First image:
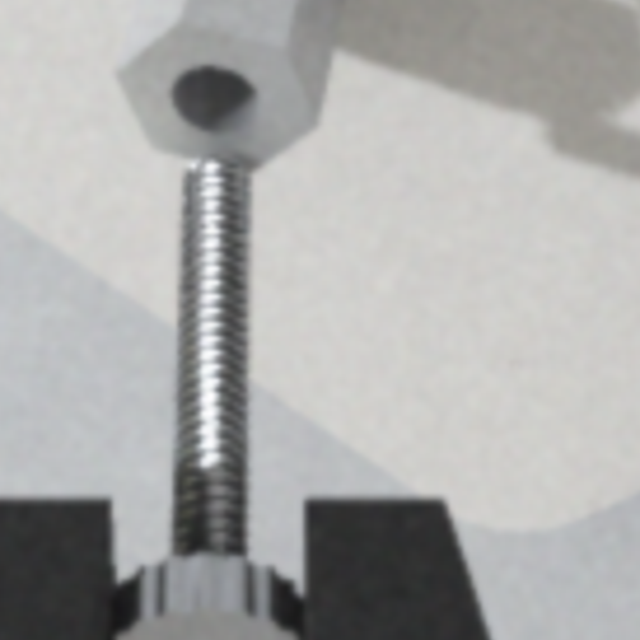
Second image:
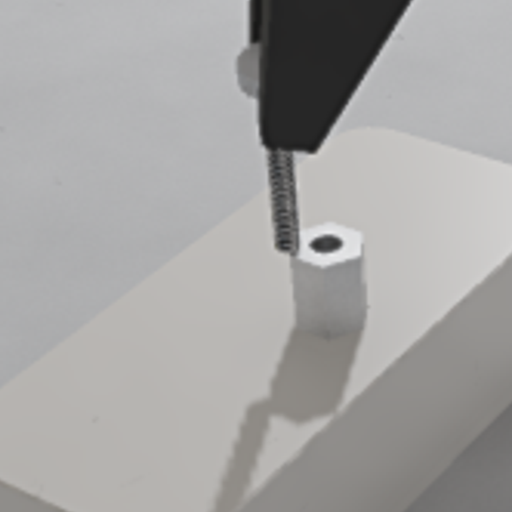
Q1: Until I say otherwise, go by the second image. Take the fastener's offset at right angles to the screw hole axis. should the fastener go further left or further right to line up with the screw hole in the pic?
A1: further right
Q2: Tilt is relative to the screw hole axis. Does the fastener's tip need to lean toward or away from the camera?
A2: It needs to lean toward the camera.
